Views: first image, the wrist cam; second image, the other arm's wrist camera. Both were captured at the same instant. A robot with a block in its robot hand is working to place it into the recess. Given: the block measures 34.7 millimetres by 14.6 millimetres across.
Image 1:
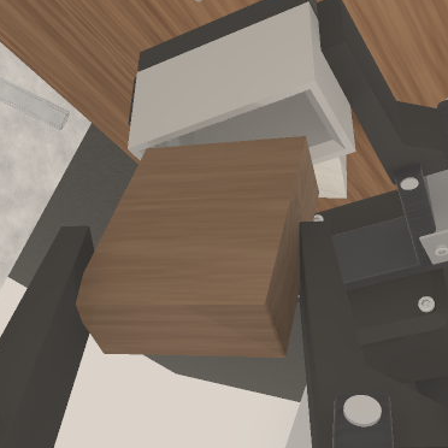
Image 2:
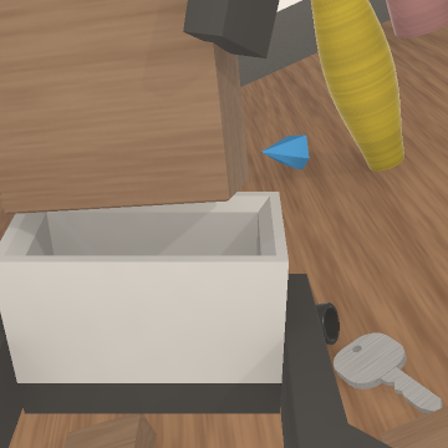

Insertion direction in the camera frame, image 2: [0.00, 0.82, 0.57]
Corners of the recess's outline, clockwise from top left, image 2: [44, 201], [258, 201], [262, 249], [20, 249]
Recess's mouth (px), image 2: [146, 223]

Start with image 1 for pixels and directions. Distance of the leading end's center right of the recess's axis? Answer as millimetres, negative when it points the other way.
-2
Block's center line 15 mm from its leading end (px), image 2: [114, 96]

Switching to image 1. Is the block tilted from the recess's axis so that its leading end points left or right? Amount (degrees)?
12° right

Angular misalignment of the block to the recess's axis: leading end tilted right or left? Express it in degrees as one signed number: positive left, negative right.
-12
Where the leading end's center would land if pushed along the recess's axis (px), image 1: [233, 153]

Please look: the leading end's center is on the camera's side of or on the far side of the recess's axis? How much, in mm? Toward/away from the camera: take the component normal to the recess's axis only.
1 mm to the far side

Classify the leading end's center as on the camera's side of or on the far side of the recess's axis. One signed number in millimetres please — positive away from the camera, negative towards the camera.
+1

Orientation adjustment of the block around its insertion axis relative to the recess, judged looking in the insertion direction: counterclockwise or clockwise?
counterclockwise
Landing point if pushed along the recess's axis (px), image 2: [132, 223]
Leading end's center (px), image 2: [130, 197]

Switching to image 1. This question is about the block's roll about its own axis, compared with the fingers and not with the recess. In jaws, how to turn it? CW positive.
+13°
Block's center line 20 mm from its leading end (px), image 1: [209, 236]

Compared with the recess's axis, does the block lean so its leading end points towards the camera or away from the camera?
Away

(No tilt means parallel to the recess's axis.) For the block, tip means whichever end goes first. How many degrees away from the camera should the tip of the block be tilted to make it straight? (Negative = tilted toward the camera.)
-10°
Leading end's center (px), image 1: [233, 169]
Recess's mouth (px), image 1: [242, 150]
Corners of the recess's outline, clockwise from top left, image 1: [152, 153], [304, 99], [333, 146], [190, 193]
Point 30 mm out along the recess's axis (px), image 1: [242, 271]
